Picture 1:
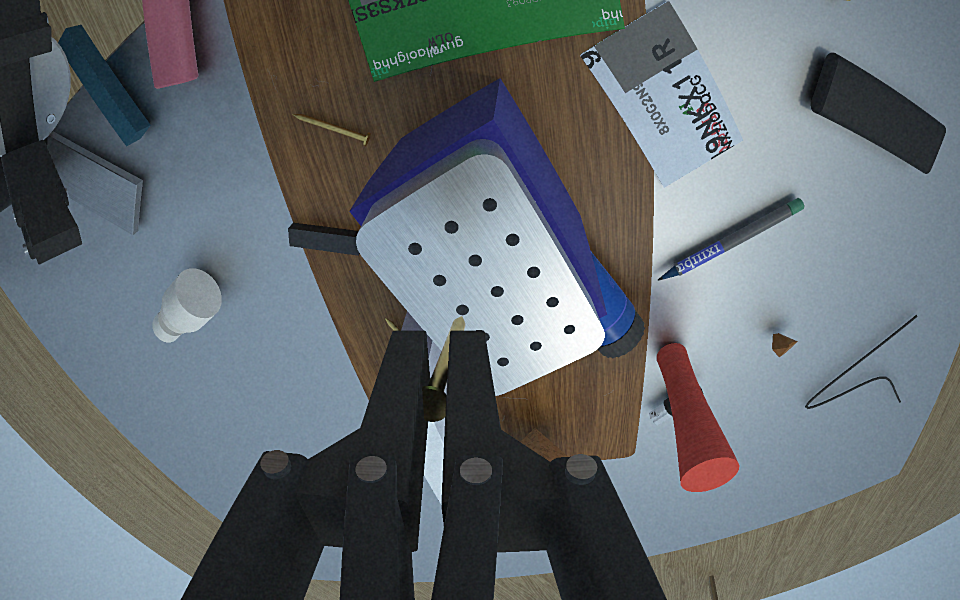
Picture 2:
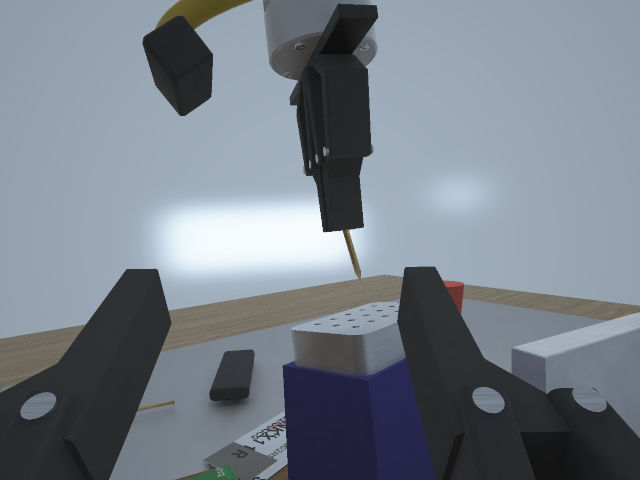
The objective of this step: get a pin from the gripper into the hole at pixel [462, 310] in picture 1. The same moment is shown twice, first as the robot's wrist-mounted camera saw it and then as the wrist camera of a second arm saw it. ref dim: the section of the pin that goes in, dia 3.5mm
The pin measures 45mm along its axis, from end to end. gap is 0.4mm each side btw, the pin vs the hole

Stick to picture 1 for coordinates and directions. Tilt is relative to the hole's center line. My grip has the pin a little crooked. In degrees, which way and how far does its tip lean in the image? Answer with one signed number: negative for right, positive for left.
-7°

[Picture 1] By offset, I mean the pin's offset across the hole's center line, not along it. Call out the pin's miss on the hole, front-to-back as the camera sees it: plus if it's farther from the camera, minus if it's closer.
-12.0 mm

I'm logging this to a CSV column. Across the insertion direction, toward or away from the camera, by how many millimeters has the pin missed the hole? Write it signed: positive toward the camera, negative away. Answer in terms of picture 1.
12.0

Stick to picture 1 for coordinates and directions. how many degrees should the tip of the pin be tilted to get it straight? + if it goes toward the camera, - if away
+12°

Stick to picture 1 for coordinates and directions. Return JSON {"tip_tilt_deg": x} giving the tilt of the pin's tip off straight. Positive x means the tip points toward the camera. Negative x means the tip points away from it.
{"tip_tilt_deg": -12}
